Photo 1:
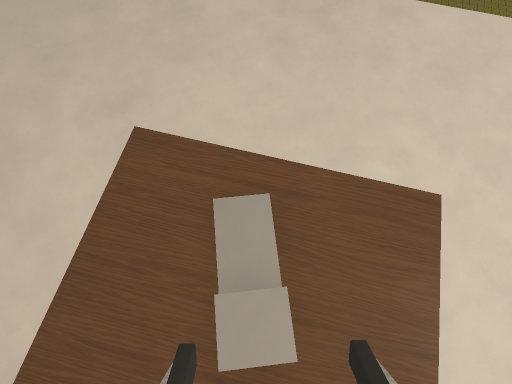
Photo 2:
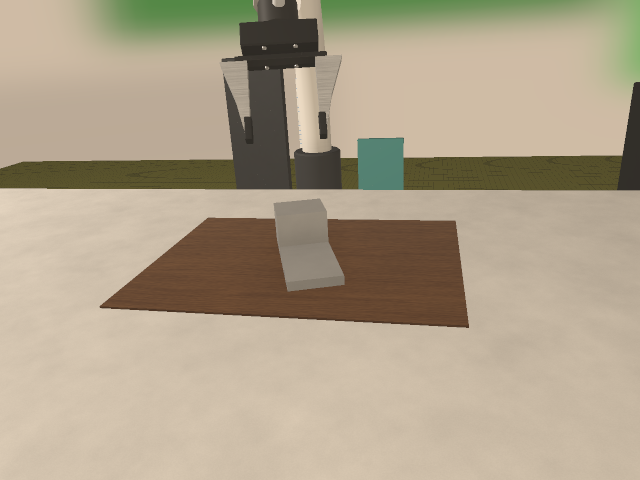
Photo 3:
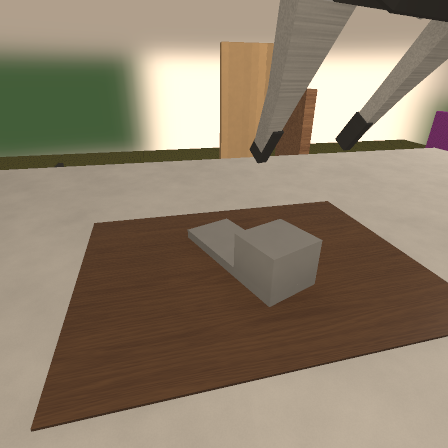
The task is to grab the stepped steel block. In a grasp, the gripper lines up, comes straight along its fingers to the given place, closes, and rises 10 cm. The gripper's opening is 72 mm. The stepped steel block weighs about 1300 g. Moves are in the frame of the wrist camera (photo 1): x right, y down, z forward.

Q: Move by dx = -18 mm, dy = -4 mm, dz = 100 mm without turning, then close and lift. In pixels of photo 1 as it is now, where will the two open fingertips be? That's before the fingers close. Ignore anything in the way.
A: (198, 282) and (288, 281)

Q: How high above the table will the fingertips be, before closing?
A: 28 mm

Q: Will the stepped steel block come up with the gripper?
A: Yes
